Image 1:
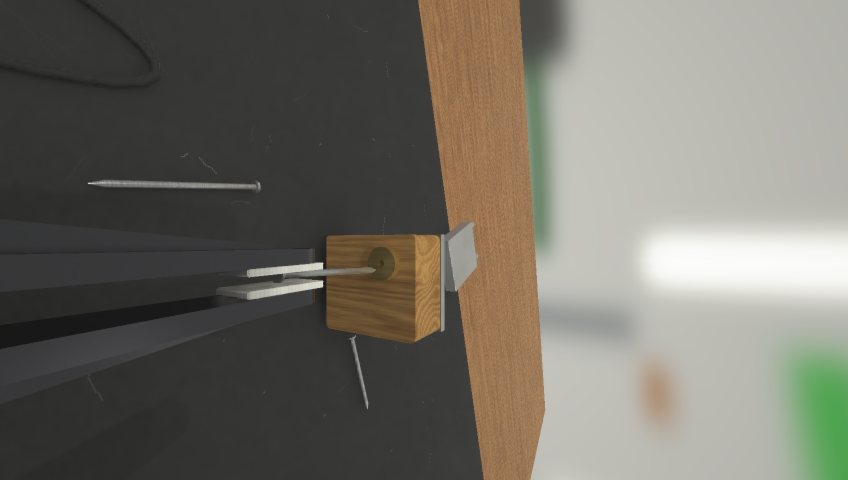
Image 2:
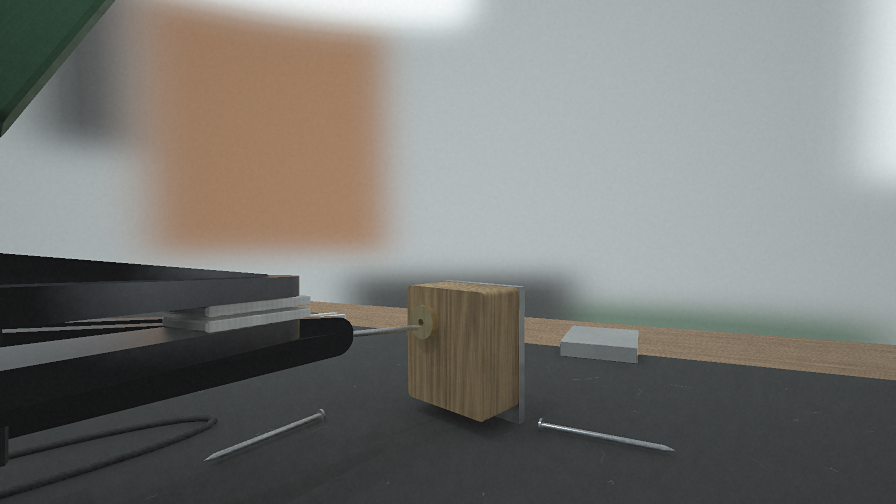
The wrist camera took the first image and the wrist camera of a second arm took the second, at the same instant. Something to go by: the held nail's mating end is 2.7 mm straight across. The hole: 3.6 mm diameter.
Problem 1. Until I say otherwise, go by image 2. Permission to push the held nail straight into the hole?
No. Tilt the held nail's rear end 4 degrees down in the image and 2 degrees towards the camera, pivoting on its tip. Move the held nail 2.4 mm up in the image and 2.5 mm away from the camera. Then push it straight in.

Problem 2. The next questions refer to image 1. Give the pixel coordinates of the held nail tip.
(375, 270)

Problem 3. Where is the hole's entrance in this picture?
(380, 263)

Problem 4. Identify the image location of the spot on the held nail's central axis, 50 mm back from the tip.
(293, 273)

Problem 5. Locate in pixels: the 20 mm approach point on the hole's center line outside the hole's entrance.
(353, 266)

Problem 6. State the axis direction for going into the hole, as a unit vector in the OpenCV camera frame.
[0.50, 0.00, 0.87]

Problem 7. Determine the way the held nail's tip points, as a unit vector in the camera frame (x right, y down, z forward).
[0.44, 0.06, 0.90]

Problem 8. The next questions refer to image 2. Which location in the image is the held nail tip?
(422, 327)

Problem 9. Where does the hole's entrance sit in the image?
(420, 322)

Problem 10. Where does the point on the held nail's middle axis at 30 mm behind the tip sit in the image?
(370, 332)

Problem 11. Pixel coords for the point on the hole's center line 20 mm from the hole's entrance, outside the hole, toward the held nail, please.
(389, 328)

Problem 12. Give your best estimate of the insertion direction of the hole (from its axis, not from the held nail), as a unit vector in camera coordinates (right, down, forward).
[0.69, -0.03, 0.73]

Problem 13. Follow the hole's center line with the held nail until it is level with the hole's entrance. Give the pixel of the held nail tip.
(425, 326)

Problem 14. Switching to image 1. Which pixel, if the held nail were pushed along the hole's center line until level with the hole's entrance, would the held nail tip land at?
(378, 269)
